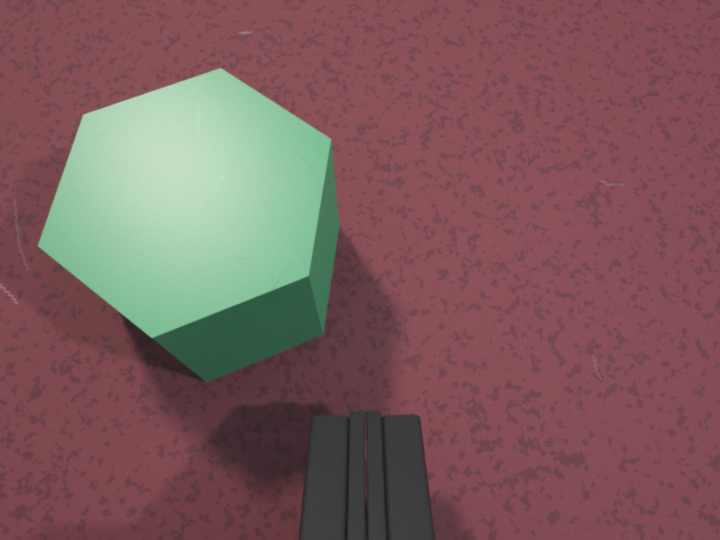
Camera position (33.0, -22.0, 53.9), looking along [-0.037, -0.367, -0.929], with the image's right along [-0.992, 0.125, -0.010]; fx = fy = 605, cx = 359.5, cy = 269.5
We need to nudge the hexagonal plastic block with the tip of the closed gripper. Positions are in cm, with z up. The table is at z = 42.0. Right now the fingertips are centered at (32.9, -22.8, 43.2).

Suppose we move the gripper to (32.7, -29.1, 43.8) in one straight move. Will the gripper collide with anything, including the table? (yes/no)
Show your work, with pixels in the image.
Path of the gripper's tip: (365, 457) to (332, 125)
Height above the table: 1.2 cm to 1.8 cm
After 1.9 cm, a finger hits the hexagonal plastic block at (310, 301).
Answer: yes
